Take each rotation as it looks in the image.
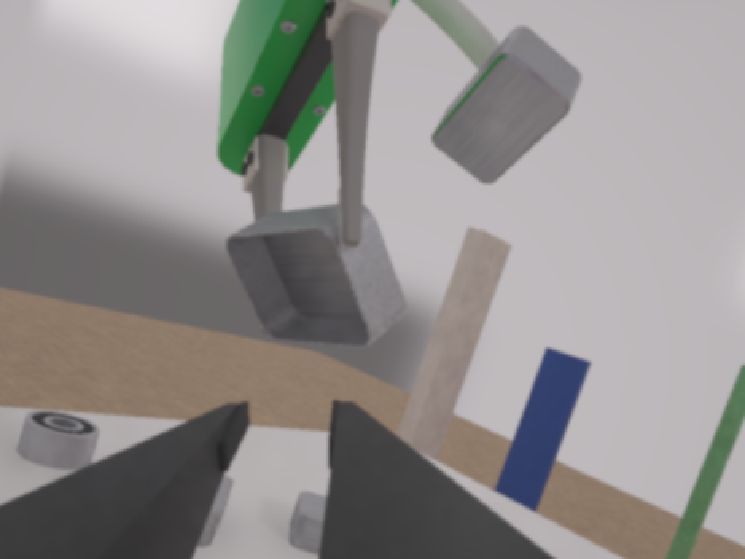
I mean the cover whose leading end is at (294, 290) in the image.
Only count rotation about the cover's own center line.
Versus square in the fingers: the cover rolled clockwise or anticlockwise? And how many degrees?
28° clockwise
